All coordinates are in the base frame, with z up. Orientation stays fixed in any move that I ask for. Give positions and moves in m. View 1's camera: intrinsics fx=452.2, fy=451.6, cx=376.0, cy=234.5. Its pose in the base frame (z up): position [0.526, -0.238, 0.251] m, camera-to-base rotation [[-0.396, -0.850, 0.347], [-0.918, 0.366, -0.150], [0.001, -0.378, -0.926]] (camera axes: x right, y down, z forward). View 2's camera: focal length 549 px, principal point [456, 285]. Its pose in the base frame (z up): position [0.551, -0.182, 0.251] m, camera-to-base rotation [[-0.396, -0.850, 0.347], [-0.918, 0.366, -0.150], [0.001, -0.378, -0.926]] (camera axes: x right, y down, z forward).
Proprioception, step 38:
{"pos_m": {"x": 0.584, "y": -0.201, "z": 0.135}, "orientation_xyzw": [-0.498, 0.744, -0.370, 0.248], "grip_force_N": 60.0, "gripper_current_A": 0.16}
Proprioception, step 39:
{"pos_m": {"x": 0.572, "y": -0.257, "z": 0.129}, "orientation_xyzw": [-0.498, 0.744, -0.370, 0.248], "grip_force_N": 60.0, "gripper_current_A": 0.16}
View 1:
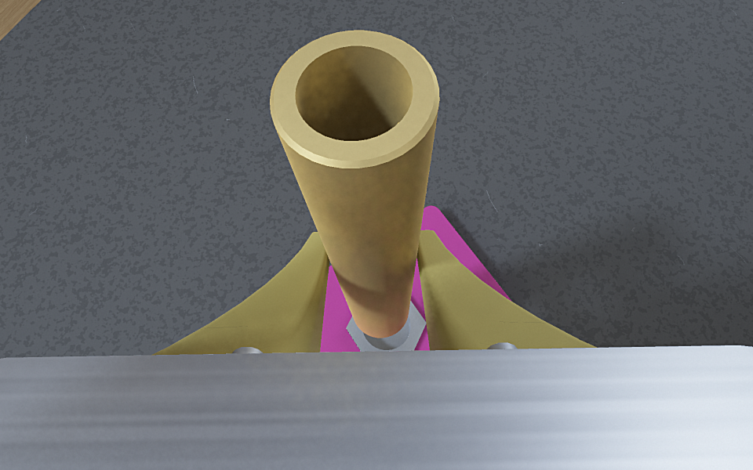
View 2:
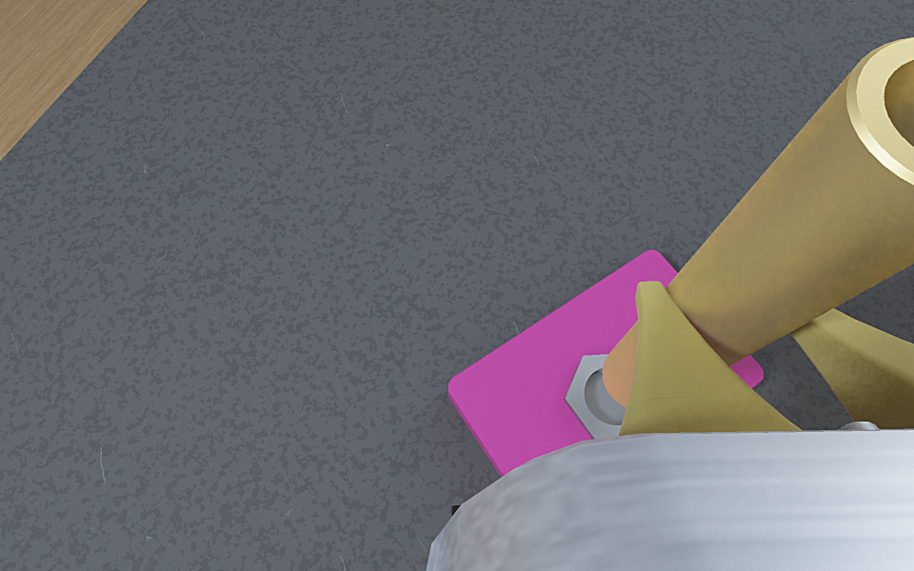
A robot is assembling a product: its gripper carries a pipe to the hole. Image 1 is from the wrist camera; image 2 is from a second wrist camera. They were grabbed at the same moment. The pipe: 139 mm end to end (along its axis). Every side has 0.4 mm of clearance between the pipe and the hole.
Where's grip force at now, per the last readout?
60.0 N

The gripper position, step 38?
{"x": 0.584, "y": -0.201, "z": 0.135}

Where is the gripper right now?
{"x": 0.572, "y": -0.257, "z": 0.129}
